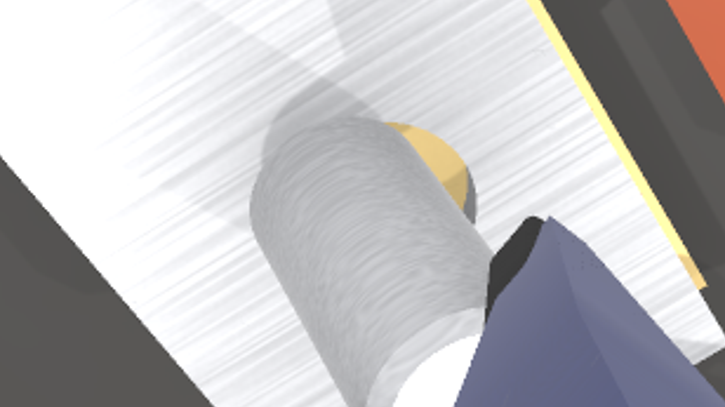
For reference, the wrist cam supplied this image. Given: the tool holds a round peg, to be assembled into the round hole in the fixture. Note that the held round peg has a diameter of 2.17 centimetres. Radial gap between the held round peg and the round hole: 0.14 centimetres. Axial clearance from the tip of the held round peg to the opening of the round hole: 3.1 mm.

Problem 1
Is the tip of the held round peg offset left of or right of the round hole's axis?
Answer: Left
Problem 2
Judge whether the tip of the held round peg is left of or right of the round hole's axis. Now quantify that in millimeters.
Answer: Left, 4.6 mm
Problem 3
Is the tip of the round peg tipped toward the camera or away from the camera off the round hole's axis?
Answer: Toward
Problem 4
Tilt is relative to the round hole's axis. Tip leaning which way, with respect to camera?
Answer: Toward the camera.
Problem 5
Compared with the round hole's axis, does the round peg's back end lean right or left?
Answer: Right
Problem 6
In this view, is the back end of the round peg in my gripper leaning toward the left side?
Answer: No
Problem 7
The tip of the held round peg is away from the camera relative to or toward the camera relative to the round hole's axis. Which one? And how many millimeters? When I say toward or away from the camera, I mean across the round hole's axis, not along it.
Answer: Toward, 6.1 mm
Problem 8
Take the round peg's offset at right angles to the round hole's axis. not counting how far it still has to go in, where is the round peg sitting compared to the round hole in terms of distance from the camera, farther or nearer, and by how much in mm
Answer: nearer, 6.1 mm
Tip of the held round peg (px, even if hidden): (333, 191)
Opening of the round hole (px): (379, 213)
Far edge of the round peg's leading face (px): (349, 251)
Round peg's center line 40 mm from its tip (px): (453, 377)
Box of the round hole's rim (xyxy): [279, 122, 476, 299]
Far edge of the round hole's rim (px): (401, 295)
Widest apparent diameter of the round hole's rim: 199 px
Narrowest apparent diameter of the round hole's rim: 174 px
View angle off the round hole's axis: 29°
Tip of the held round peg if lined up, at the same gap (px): (382, 225)
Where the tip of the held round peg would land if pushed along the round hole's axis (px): (330, 180)
